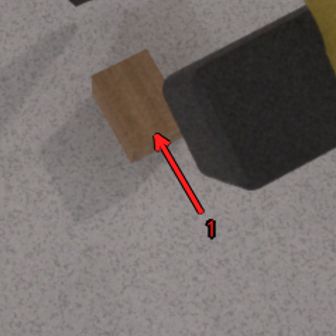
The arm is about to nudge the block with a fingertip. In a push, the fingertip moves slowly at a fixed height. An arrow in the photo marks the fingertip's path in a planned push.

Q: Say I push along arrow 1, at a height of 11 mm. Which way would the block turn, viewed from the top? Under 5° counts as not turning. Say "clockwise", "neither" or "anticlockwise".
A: neither
